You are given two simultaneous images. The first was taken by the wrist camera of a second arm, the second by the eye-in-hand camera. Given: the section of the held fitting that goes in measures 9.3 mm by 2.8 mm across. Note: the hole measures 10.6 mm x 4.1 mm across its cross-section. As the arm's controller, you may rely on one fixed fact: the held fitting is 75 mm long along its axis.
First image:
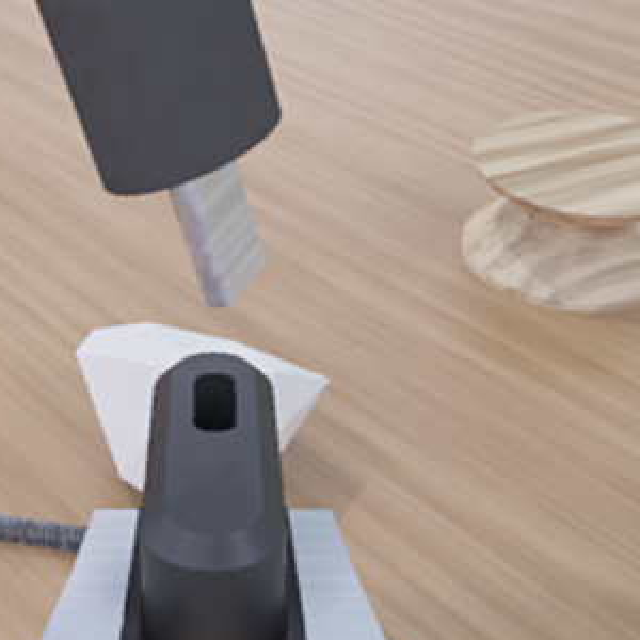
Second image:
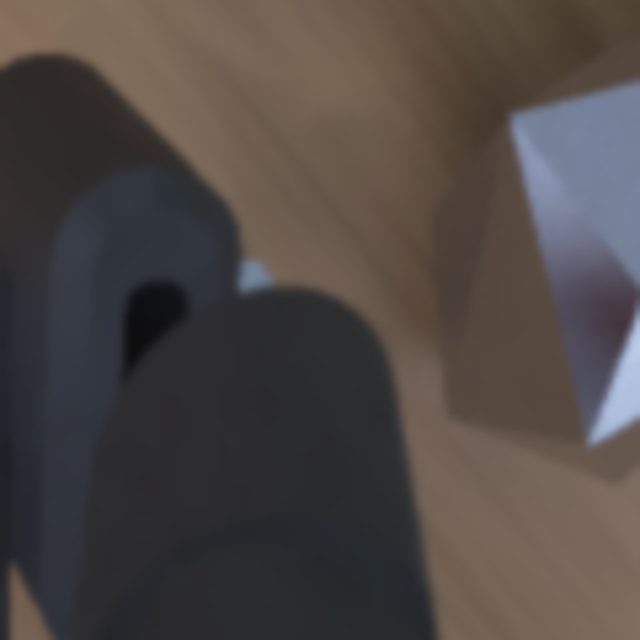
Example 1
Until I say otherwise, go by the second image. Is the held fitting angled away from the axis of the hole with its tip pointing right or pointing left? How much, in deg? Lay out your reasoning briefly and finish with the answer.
Tip at [240, 370]
30 mm back along its center line: [244, 590]
If it were straight, that would be at [427, 594]
The difference has a component of 176.1 px left
At about 20.37 px/mm, that's 176.1 / 20.37 = 8.6 mm
Its back end leans asin(8.6 / 30) = 17° that way, so its tip points right
Final answer: right, 17 degrees

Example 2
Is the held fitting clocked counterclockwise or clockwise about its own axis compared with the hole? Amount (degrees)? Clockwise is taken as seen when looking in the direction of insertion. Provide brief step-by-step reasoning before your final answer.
Across its tip, its midline runs from [220, 359] to [260, 380]
Matched to the hole, that would run from [217, 368] to [263, 371]
So it's rolled about 26° clockwise
Final answer: clockwise, 26 degrees

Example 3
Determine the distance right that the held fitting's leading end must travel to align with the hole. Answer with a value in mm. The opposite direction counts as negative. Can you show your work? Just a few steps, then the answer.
Tip at [240, 370], hole at [154, 363]
Gap along the axis ≈ 10.5 mm
Pushed straight in, it lands at [189, 308]
Its miss has a component of 35.8 px right
Scale that way ≈ 16.01 px/mm
Offset = 35.8 / 16.01 = 2.2 mm
Final answer: -2.2

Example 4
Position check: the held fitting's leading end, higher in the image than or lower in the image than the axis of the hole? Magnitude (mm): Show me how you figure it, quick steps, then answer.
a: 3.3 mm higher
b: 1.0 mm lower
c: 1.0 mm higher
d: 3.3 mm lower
Tip at [240, 370], hole at [154, 363]
Gap along the axis ≈ 10.5 mm
Pushed straight in, it lands at [189, 308]
Its miss has a component of 50.7 px up in the image
Scale that way ≈ 15.47 px/mm
Offset = 50.7 / 15.47 = 3.3 mm
Final answer: a
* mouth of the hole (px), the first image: [214, 401]
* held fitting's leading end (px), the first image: [237, 283]
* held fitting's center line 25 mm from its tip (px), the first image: [150, 10]
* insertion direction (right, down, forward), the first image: [0.00, 0.87, 0.50]
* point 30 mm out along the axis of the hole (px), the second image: [311, 569]
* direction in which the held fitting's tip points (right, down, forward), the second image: [0.00, -0.36, 0.93]
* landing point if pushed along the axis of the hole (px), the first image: [236, 383]

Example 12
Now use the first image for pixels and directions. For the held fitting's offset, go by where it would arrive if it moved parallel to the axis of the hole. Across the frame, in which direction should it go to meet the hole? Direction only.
left

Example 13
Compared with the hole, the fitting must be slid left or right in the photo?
Left
